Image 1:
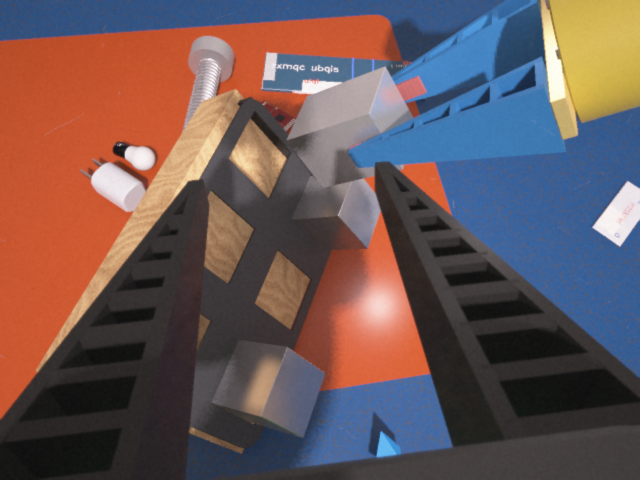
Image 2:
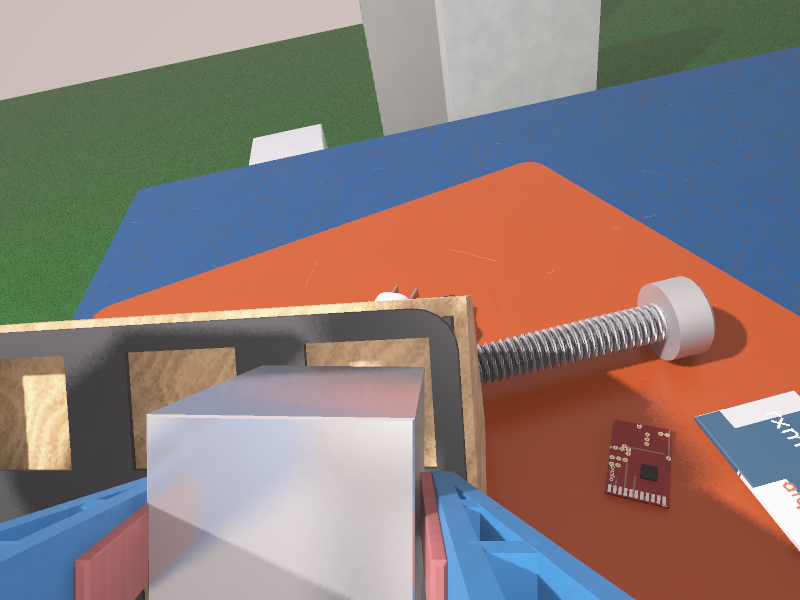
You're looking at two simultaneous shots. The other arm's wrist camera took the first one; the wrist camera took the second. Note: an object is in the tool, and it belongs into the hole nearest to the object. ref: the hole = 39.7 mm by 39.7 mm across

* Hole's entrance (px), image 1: (262, 155)
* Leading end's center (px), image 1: (314, 142)
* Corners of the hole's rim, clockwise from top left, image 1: (254, 110), (291, 152), (269, 198), (228, 158)
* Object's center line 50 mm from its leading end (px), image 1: (390, 119)
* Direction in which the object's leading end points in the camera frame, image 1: [-0.81, 0.12, 0.58]
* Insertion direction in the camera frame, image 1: [-0.78, 0.03, 0.63]
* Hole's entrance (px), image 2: (369, 404)
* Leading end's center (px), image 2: (342, 447)
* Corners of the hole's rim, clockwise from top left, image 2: (303, 343), (428, 337), (437, 468), (312, 469)
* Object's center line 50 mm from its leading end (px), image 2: (283, 544)
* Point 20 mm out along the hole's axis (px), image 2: (352, 419)
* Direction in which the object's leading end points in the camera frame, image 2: [0.07, -0.02, 1.00]
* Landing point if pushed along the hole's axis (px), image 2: (380, 409)
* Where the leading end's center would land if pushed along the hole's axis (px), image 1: (265, 152)
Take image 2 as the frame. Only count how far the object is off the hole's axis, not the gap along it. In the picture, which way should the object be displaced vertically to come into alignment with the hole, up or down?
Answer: Up
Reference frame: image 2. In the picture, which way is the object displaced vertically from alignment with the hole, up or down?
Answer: Down
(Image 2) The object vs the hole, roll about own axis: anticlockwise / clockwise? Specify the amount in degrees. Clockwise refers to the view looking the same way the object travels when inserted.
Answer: Clockwise, 4 degrees
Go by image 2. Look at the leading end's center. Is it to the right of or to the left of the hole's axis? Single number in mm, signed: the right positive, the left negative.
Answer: +3.6
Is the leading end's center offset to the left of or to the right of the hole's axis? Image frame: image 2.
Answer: Right
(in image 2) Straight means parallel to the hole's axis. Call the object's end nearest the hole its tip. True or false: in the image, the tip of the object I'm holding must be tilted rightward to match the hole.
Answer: True
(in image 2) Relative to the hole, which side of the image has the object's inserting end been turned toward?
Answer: Left
